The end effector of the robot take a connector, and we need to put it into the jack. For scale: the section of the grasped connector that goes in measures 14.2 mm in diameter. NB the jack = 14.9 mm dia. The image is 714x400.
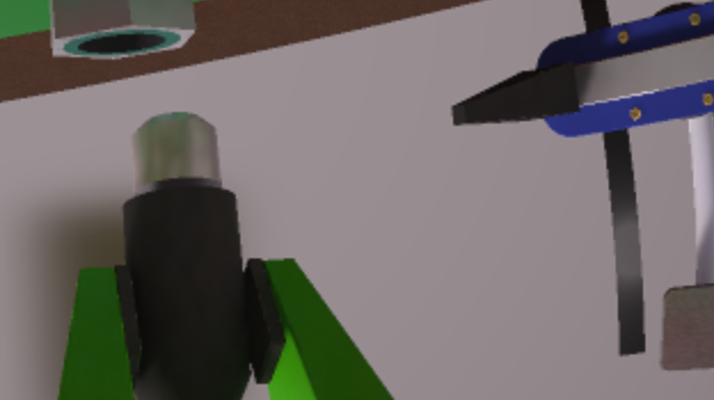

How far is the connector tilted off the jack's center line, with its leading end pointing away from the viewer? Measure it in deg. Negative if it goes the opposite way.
16
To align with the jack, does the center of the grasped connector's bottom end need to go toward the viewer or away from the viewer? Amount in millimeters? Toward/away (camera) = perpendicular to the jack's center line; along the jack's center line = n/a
Toward, 2.6 mm
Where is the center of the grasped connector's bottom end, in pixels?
(172, 123)
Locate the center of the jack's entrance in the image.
(121, 43)
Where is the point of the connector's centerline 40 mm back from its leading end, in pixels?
(189, 364)
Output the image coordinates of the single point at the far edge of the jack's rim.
(123, 52)
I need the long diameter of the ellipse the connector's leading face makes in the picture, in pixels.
59 px
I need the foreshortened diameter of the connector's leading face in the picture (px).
22 px
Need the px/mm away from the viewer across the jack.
1.2
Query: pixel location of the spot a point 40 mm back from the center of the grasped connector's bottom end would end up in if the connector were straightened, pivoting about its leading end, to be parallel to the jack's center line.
(189, 361)
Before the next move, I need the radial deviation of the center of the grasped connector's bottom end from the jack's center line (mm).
7.8 mm
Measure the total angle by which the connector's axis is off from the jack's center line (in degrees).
16 degrees
